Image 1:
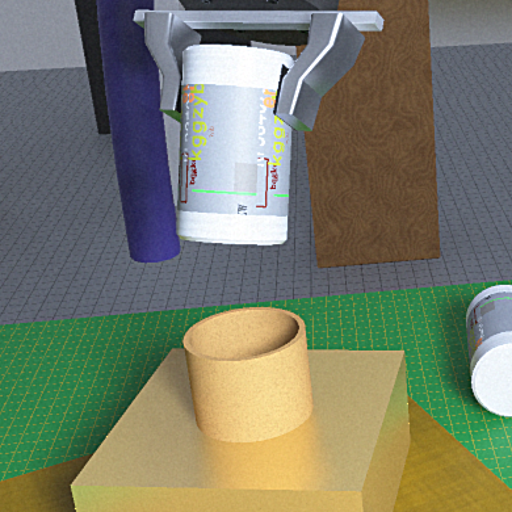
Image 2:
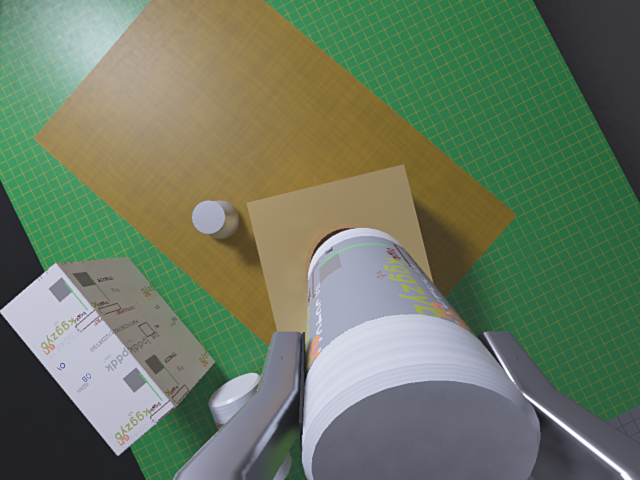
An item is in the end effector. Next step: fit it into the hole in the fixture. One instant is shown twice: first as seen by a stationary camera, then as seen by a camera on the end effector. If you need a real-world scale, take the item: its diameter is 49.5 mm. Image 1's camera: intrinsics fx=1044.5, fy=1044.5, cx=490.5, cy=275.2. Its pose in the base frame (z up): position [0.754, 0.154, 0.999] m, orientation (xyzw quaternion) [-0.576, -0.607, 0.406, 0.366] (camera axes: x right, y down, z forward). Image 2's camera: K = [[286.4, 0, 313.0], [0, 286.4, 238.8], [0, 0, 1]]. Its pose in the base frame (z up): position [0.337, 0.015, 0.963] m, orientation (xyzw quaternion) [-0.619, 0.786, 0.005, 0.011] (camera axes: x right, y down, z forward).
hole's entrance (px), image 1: (244, 332)
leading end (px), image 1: (232, 240)
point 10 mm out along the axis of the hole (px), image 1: (242, 314)
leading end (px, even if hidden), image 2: (359, 275)
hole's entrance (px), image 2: (349, 267)
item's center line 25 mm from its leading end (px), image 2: (368, 303)
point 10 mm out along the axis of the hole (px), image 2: (351, 268)
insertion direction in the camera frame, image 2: [0.02, 0.01, 1.00]
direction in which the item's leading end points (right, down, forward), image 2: [0.00, -0.34, 0.94]
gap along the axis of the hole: 47.7 mm
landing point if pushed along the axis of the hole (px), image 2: (349, 266)
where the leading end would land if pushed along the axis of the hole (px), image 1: (244, 333)

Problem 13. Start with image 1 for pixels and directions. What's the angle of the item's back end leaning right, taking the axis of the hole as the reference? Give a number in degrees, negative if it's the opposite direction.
10

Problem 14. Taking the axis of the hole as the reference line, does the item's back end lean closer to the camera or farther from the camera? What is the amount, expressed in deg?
18° farther

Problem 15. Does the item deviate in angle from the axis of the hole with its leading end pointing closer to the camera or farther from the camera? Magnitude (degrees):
18° closer
